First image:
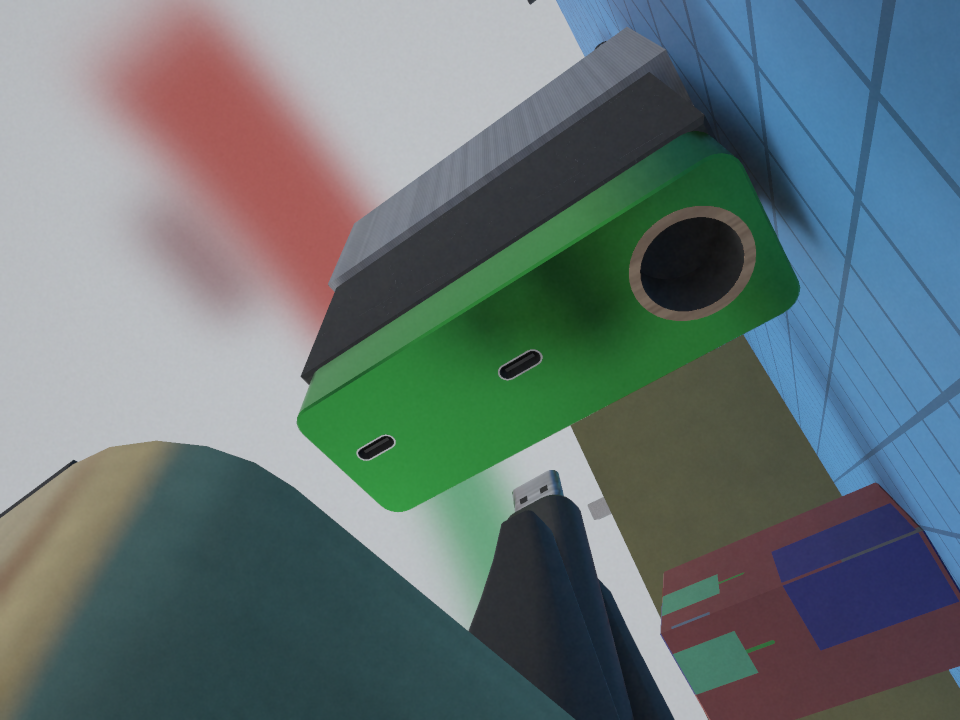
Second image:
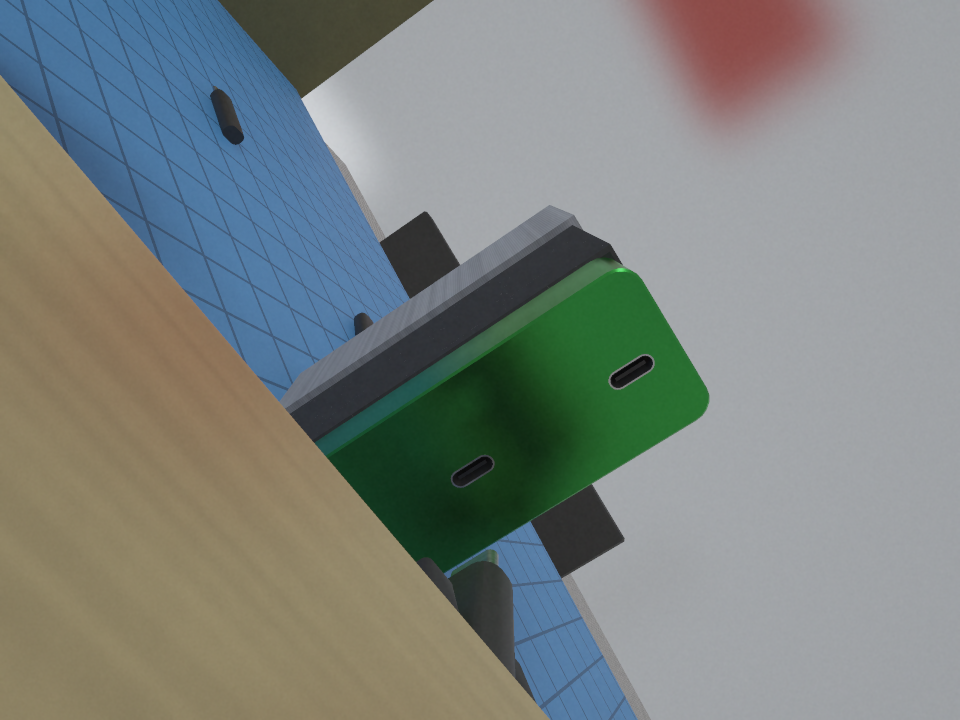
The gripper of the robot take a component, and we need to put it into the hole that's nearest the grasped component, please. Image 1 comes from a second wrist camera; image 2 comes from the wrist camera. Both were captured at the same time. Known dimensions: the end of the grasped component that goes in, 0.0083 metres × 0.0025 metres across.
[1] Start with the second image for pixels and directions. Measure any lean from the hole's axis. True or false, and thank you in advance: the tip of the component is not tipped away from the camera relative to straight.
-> False
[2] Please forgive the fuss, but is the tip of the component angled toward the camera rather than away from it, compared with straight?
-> No
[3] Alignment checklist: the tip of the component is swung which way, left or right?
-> right
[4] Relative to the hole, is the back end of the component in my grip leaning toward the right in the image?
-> No
